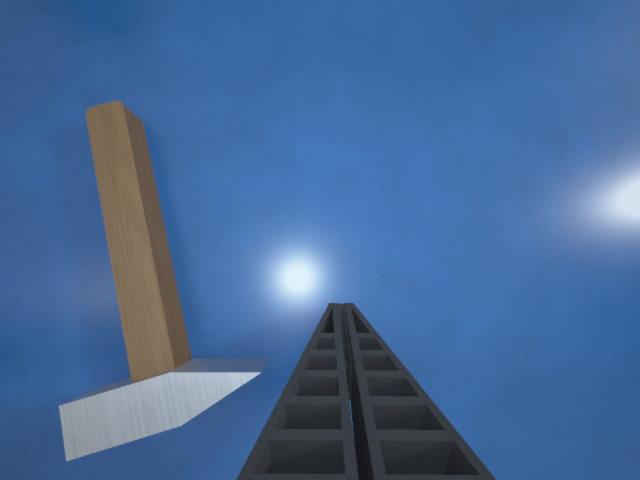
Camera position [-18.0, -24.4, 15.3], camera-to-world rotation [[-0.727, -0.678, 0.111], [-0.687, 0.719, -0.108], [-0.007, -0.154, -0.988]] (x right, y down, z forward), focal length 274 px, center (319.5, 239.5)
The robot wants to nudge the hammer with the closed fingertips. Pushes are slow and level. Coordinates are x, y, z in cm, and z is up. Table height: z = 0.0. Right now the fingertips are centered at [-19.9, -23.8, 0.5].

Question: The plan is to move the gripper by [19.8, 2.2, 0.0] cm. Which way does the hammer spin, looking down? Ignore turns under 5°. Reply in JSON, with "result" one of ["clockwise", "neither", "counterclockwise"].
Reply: {"result": "counterclockwise"}
